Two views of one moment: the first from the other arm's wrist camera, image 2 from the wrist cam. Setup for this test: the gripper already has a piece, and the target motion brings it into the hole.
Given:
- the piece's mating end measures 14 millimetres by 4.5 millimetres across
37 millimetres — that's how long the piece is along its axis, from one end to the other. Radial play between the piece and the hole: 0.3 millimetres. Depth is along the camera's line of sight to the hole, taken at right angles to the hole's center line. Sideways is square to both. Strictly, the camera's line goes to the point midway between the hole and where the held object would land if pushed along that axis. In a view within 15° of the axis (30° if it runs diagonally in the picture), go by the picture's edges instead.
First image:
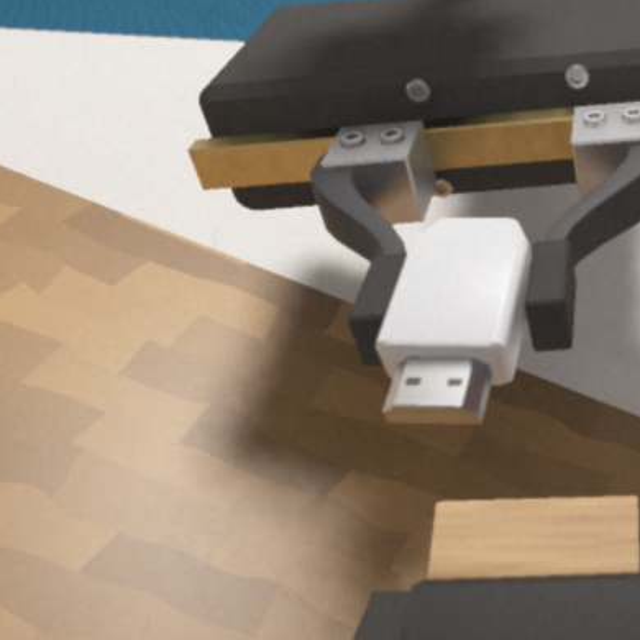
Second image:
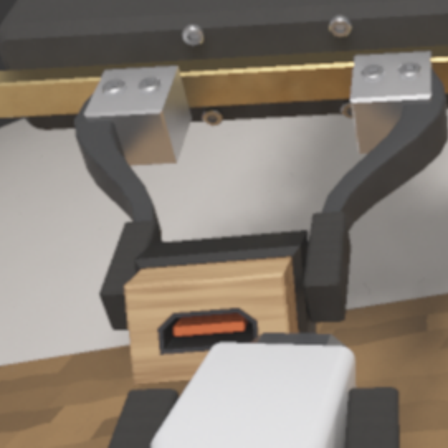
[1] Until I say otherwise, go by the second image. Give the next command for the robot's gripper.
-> Swing the piece's rear end 8° nearer to the camera, pivoting on its tip. Roll it 4° anticlockwise, as seen from its rear end. Shift the piece 13.3 mm to the left and 9.9 mm further from the camera. Then push it straight in.
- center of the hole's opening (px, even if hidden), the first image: (542, 522)
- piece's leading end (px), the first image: (430, 415)
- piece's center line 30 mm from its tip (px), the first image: (473, 263)
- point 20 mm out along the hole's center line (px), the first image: (548, 391)
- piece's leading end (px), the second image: (297, 347)
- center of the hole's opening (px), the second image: (208, 330)
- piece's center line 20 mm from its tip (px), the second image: (263, 423)
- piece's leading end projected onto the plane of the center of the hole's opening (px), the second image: (309, 311)
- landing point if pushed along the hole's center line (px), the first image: (416, 521)
